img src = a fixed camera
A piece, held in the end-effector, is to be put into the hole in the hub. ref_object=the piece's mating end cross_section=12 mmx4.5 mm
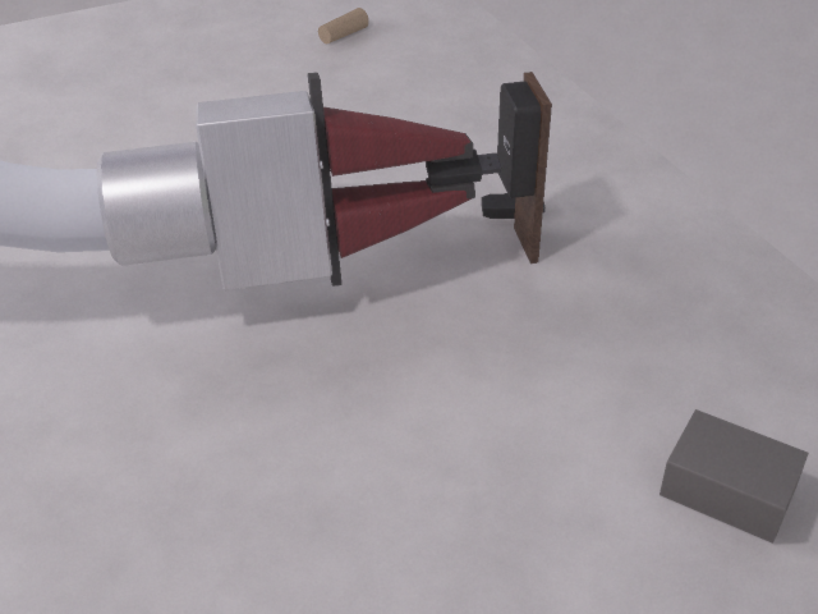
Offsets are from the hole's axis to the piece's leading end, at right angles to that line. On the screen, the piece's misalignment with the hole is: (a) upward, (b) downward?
(b) downward
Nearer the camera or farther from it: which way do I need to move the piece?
Farther from it.
